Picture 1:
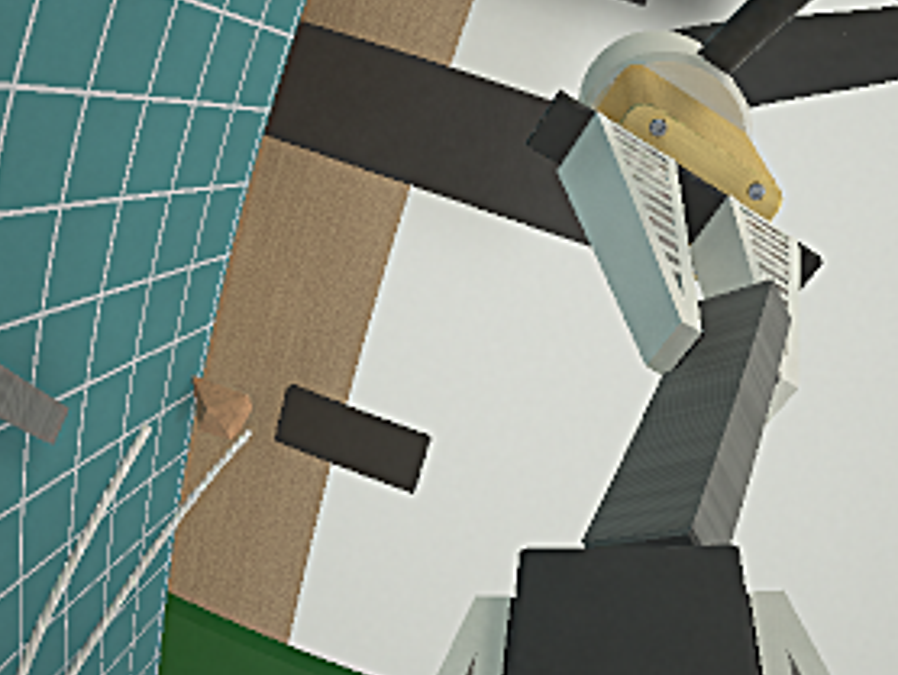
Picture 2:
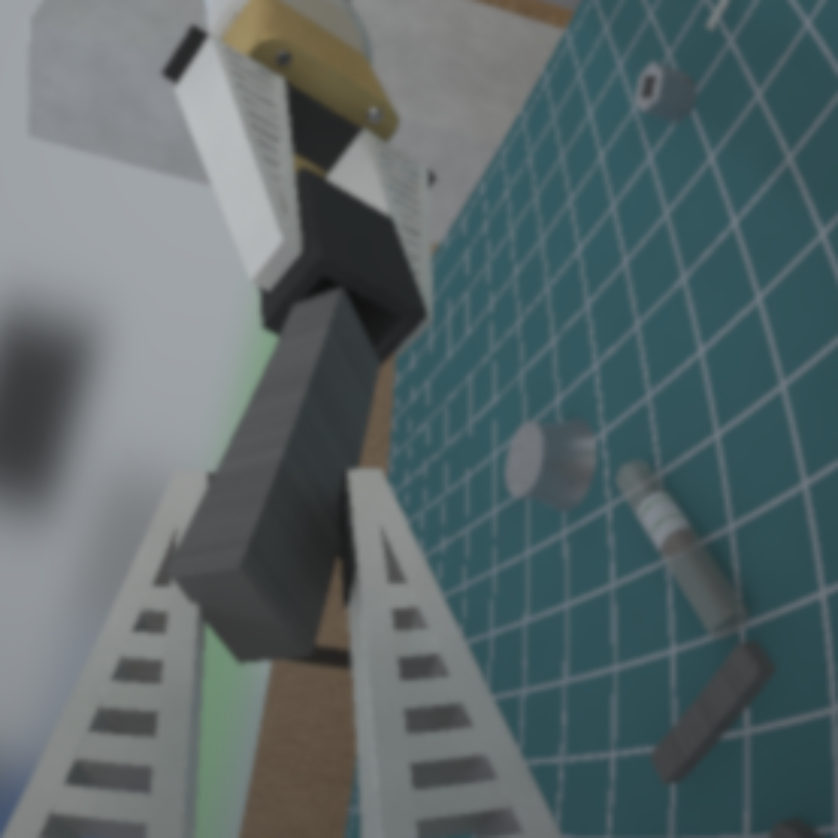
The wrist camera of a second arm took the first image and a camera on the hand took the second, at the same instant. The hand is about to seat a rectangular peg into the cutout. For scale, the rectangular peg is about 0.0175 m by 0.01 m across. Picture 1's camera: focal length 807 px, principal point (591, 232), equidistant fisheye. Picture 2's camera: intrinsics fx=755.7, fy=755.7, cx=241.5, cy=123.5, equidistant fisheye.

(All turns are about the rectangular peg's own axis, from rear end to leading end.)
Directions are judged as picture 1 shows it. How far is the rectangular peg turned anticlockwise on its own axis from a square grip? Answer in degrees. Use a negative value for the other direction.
-27
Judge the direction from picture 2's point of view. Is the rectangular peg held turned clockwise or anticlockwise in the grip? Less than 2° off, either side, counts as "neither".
anticlockwise
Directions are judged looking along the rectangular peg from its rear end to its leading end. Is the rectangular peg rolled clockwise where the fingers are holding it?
no
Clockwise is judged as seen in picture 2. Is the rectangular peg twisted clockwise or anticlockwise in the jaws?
anticlockwise
